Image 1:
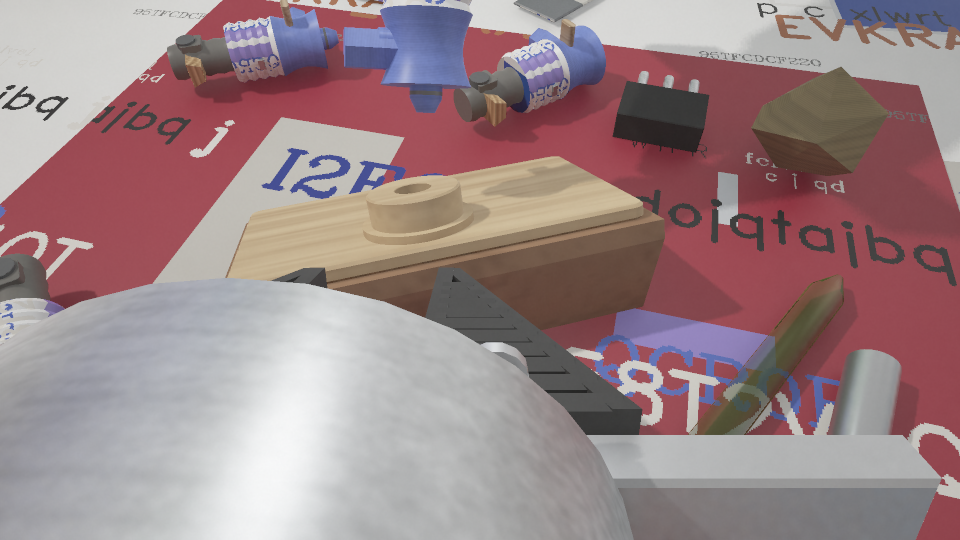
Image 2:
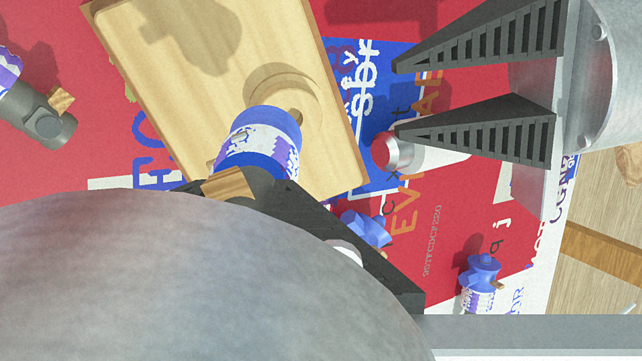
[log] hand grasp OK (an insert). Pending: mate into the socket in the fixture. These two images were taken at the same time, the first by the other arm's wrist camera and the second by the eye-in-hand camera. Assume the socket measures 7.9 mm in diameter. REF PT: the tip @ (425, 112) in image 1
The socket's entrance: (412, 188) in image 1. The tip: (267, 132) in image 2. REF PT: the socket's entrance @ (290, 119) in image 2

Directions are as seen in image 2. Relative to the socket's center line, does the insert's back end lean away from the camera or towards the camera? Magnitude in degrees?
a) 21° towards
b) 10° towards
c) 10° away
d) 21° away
b
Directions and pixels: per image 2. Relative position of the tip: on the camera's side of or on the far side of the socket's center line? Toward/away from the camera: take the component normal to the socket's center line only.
camera's side
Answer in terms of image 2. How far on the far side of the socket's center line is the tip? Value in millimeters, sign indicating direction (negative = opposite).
-5
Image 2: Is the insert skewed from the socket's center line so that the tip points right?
yes
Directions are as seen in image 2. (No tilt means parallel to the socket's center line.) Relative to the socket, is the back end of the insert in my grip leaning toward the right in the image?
No
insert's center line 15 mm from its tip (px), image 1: (426, 38)
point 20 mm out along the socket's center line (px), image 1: (395, 91)
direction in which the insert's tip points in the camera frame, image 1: [-0.03, 0.97, 0.23]
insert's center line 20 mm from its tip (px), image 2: (259, 162)
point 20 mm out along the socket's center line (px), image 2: (299, 153)
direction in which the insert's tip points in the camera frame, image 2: [0.00, -0.43, 0.90]
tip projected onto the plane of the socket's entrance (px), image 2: (263, 110)
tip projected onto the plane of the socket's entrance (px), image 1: (436, 176)
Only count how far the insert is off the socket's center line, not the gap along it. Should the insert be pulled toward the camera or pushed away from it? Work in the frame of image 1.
pulled
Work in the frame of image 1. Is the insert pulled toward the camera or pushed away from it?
pushed
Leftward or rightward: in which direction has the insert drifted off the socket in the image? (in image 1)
Rightward
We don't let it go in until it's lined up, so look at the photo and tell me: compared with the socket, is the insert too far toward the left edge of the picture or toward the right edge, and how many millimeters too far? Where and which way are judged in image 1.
Toward the right edge, 5 mm
